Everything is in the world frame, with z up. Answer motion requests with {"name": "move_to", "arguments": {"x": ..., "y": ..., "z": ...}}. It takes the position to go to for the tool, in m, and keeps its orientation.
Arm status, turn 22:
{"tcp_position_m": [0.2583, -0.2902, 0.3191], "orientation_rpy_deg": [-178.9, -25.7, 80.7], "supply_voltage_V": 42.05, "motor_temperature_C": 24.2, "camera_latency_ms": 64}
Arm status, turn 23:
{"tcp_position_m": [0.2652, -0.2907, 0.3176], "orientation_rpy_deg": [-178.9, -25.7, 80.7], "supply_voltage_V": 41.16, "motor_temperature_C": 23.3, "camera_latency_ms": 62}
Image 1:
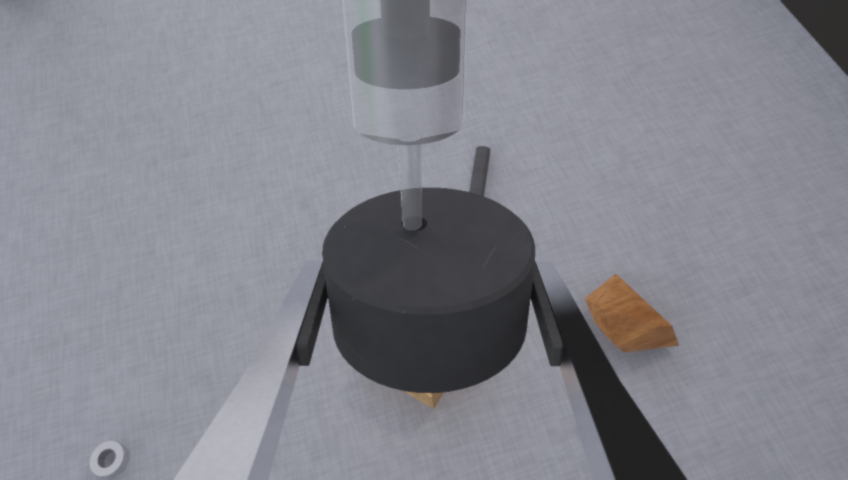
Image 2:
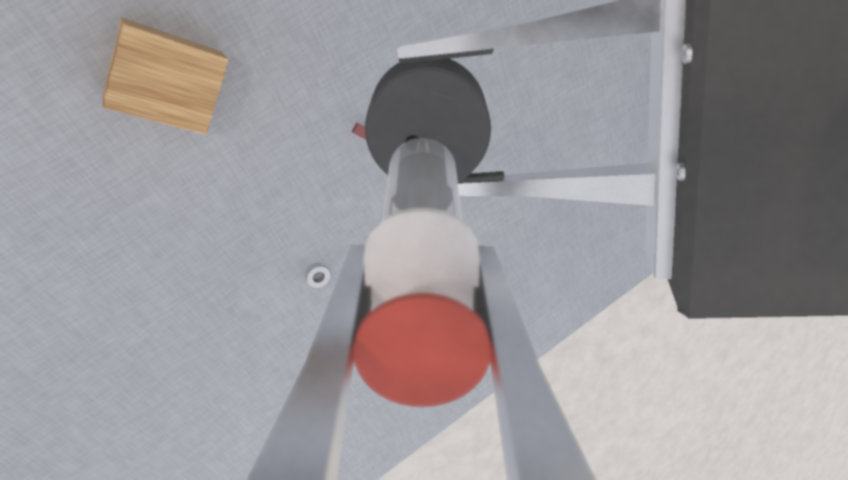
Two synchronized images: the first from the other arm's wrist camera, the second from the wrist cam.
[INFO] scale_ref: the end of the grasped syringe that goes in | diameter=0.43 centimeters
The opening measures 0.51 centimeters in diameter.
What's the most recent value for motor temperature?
23.3 C

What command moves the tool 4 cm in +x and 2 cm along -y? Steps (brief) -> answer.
Now at [0.2652, -0.2907, 0.3176]
Move by [0.0400, -0.0200, 0.0000]
x: 0.2652 + 0.0400 = 0.3052
y: -0.2907 - 0.0200 = -0.3107
z: 0.3176 + 0.0000 = 0.3176
Answer: {"name": "move_to", "arguments": {"x": 0.3052, "y": -0.3107, "z": 0.3176}}
